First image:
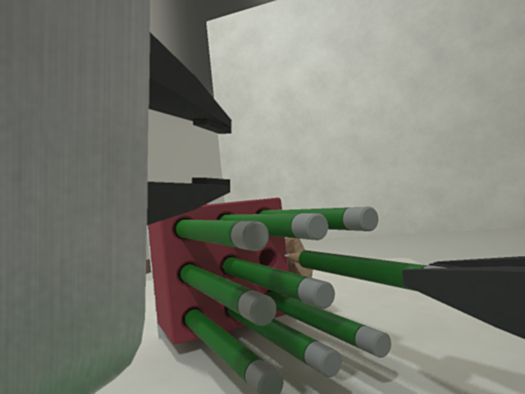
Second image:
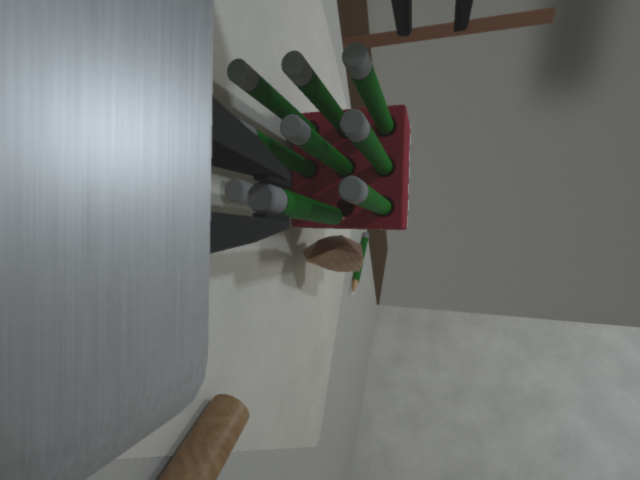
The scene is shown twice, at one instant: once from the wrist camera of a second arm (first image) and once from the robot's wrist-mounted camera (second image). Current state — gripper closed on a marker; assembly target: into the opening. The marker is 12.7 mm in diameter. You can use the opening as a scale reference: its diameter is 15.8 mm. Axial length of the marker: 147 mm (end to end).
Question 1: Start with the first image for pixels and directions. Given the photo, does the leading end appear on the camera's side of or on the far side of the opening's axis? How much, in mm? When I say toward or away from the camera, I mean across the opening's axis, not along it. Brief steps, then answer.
The first image: leading end at [285, 255], opening at [268, 258]
The second image: leading end at [343, 218], opening at [344, 206]
Let g be the gap along the axis, d the offset away from the first image's camera, and s the offset downward in the first image
s ≈ -5.0 mm
In the first image it looks 12.1 mm out along the axis: 0.47 g + 0.88 d + 0.02 s = 12.1
In the second image it looks 9.1 mm across the axis (down is positive): 1.0 d - 0.04 s = 9.1
Solving: g = 9.3 mm, d = 8.9 mm
=> far side, 8.9 mm
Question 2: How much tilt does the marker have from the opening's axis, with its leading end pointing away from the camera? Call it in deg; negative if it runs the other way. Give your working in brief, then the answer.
If it were straight, the marker would be seen about 31° from end-on
It's seen about 30° from end-on
Its tail end leans 31 - 30 = 1° towards the camera, so its leading end points away from the camera
=> 1
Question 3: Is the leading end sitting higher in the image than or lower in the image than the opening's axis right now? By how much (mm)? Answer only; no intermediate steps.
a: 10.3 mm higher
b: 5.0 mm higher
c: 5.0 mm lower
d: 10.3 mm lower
b
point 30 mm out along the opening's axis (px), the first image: [288, 263]
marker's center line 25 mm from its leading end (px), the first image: [302, 258]
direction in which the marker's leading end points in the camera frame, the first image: [-0.43, 0.06, 0.90]
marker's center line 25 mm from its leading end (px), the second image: [335, 216]
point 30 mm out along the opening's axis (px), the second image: [334, 203]
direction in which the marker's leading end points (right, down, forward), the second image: [0.29, 0.00, 0.96]
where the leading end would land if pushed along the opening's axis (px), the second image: [346, 219]
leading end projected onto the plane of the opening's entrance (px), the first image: [279, 254]
